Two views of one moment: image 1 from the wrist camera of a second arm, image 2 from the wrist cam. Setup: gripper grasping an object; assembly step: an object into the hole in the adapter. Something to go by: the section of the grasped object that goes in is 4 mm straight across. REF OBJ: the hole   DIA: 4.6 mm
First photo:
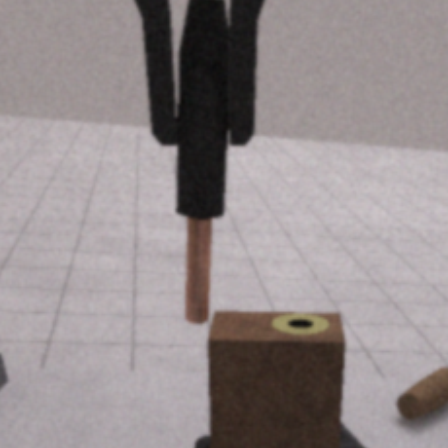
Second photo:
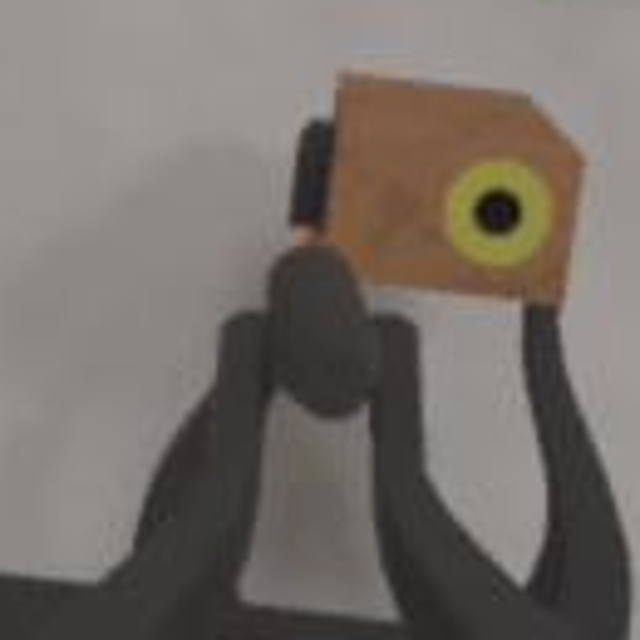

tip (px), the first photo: (196, 321)
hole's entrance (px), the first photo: (300, 323)
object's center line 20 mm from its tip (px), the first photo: (200, 199)
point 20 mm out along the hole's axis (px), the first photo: (304, 207)
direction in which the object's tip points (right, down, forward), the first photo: [-0.07, 0.90, 0.43]
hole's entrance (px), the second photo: (497, 212)
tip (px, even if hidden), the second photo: (302, 245)
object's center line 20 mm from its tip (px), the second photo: (312, 293)
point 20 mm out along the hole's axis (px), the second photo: (518, 254)
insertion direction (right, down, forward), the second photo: [0.02, -0.19, 0.98]
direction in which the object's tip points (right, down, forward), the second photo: [-0.04, -0.19, 0.98]
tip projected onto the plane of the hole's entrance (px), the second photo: (302, 241)
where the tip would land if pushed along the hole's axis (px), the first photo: (196, 332)

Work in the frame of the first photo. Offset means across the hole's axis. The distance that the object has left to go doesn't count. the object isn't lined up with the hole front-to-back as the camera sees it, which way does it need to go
back, away from the camera

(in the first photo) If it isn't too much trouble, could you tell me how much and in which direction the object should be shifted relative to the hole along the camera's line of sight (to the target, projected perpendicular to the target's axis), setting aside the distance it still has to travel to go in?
4.2 mm away from the camera

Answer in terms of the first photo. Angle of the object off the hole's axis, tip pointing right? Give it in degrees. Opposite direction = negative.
-4

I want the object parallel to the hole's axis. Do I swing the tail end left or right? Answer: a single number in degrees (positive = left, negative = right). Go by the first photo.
4

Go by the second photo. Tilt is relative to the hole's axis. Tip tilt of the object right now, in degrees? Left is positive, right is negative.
+3°

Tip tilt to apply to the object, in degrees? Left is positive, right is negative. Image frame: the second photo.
-3°
